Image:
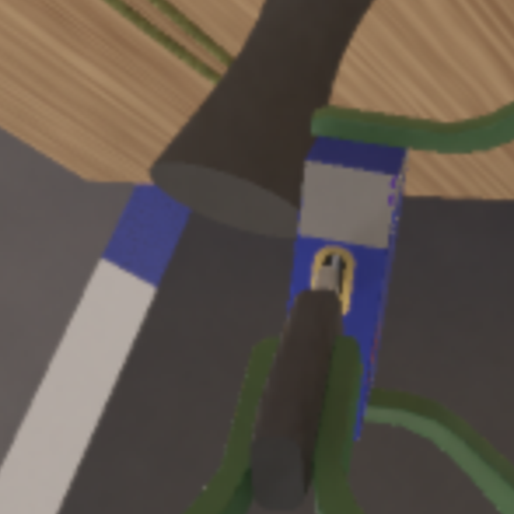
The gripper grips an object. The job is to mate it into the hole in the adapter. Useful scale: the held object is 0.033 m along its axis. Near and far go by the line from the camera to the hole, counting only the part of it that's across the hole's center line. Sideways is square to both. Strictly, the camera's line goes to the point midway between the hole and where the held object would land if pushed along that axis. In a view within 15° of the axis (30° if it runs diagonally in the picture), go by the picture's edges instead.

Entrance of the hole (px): [331, 283]
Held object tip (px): [329, 292]
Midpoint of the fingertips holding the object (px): [311, 346]
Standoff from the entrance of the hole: 2.5 mm
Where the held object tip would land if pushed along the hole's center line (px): [332, 283]
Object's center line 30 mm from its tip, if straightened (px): [274, 444]
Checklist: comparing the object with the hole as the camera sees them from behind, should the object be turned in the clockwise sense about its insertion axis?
Yes
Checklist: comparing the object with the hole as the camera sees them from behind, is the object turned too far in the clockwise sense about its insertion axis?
No
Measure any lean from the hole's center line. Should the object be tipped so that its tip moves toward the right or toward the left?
Its tip should move toward the right.
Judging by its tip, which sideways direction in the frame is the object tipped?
Left
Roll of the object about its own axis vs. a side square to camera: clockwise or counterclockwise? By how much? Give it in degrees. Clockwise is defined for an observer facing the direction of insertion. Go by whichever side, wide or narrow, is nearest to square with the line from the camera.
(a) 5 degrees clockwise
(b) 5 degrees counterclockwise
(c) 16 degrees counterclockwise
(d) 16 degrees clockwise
c
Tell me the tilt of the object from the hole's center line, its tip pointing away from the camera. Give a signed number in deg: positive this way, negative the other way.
-1
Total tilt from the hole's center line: 2 degrees
